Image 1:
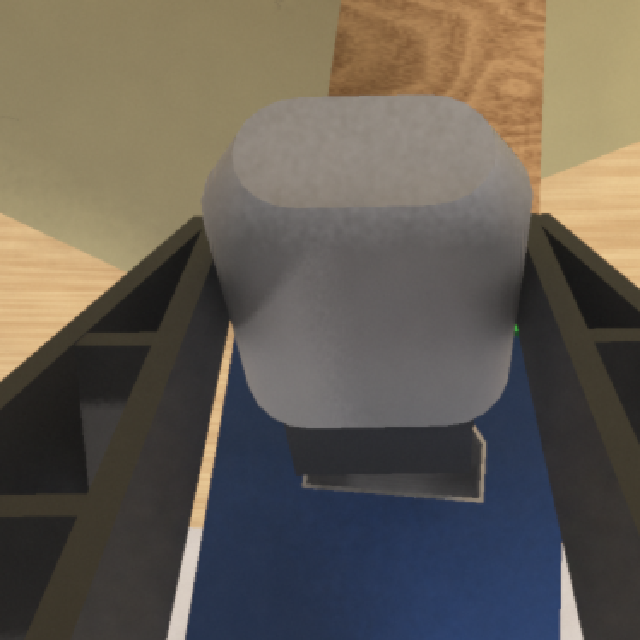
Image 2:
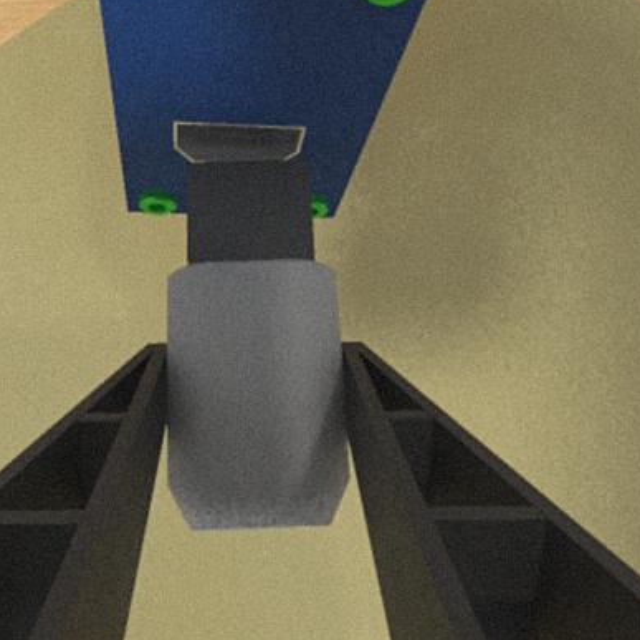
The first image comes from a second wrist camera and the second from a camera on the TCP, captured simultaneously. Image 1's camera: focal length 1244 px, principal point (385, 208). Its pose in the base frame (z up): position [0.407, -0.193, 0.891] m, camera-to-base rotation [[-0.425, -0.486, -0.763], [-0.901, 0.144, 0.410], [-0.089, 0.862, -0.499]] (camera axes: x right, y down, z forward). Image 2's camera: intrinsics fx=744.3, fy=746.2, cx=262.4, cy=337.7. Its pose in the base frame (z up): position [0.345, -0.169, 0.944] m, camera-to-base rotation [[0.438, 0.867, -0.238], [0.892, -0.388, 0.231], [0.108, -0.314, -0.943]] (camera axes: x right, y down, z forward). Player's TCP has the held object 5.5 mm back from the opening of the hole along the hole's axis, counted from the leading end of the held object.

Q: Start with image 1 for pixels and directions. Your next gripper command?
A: Tilt the held object's rear end 2° toward the camera, pivoting on its tip. Twist it 6° clockwise, as seen from its rear end. Shift the held object 1.5 mm right. Then push it straight in.
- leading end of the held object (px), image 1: (382, 432)
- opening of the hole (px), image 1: (396, 446)
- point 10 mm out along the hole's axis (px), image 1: (396, 413)
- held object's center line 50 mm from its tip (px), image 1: (364, 161)
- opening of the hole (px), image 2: (237, 145)
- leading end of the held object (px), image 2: (248, 175)
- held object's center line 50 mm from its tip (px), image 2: (260, 516)
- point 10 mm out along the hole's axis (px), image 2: (238, 203)
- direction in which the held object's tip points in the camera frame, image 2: [-0.04, -0.96, 0.27]
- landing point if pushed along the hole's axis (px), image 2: (247, 143)
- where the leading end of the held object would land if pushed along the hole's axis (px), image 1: (382, 450)
